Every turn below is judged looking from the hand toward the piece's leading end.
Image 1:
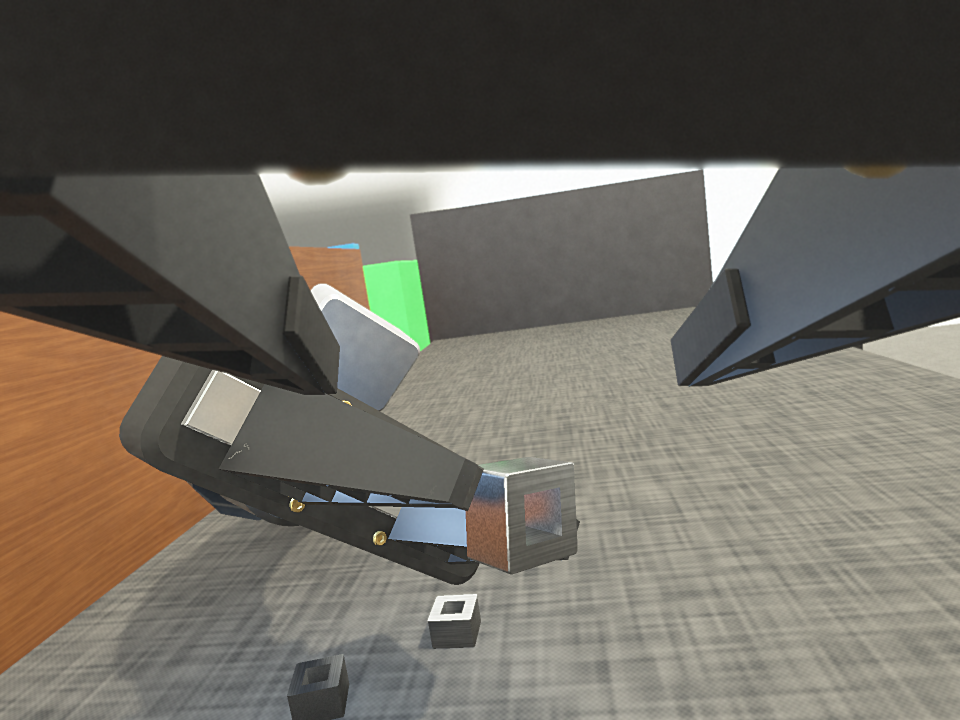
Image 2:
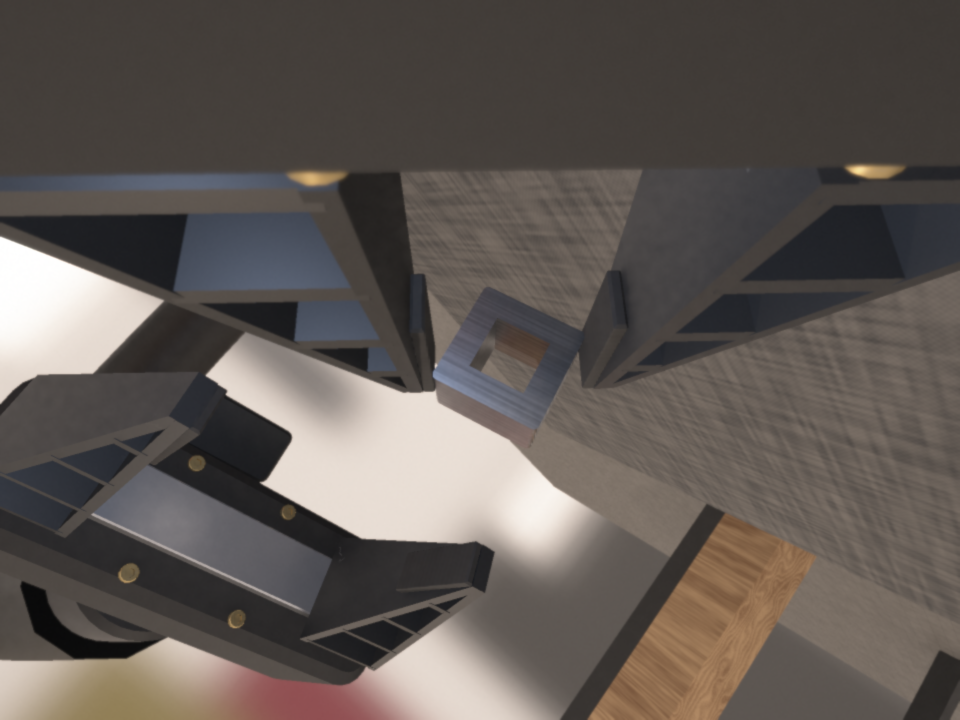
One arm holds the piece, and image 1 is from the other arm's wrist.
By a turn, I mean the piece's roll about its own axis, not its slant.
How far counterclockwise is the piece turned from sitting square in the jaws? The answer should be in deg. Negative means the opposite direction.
-29.9
